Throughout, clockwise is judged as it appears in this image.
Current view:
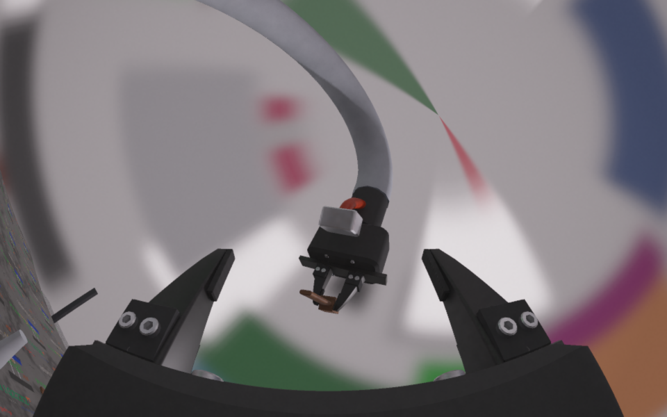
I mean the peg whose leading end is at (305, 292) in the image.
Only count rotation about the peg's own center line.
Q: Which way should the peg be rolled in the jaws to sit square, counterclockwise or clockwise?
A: Clockwise
